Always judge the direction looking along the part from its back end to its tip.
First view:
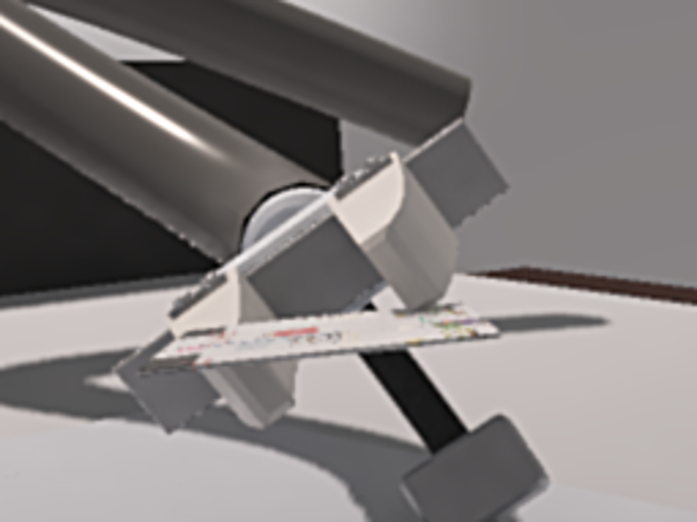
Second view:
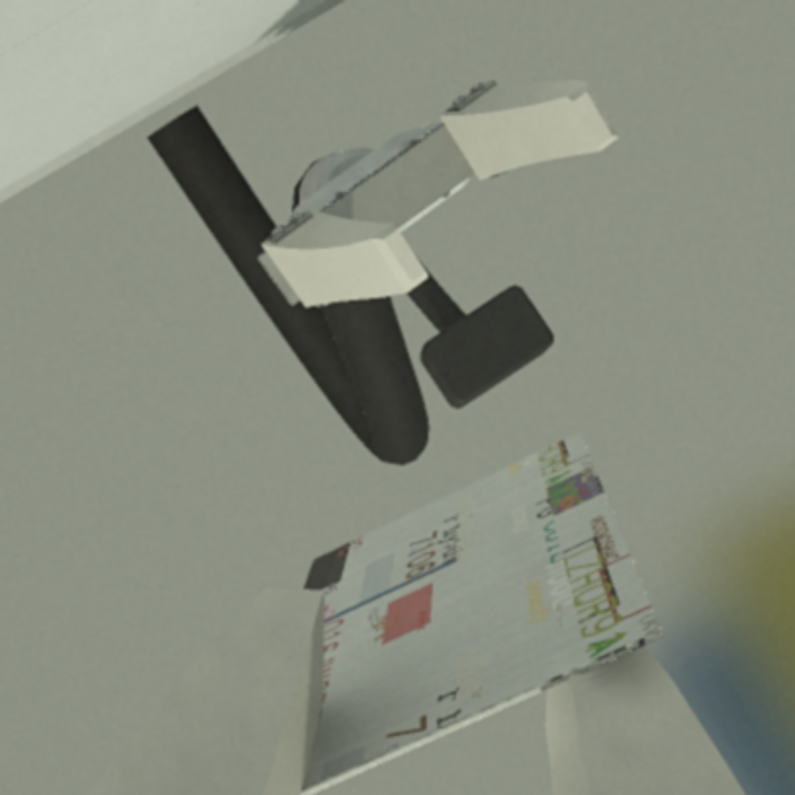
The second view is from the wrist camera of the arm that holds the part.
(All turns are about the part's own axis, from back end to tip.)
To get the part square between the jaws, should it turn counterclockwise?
no
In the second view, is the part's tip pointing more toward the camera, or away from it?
away
